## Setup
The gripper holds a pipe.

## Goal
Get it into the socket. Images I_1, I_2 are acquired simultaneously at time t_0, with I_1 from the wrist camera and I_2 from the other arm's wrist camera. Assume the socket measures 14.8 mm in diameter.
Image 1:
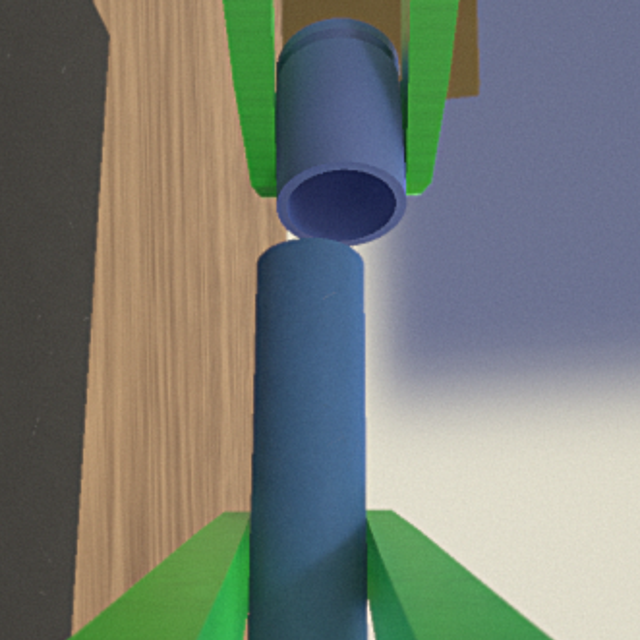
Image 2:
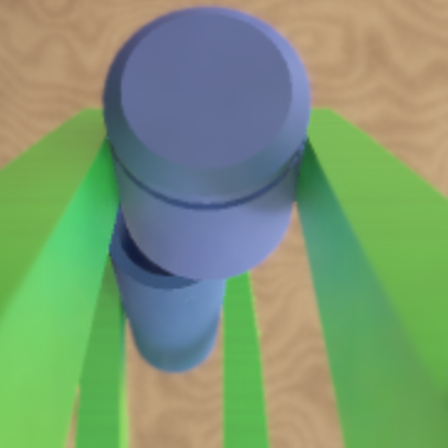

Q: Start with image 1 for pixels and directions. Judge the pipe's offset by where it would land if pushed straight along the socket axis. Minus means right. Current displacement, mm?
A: 4.3 mm
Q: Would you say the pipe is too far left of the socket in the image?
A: Yes
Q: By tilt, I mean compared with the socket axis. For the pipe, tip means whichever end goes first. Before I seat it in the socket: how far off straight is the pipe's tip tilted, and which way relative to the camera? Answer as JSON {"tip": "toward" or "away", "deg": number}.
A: {"tip": "toward", "deg": 5}
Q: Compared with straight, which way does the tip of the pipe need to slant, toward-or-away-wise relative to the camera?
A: Away from the camera
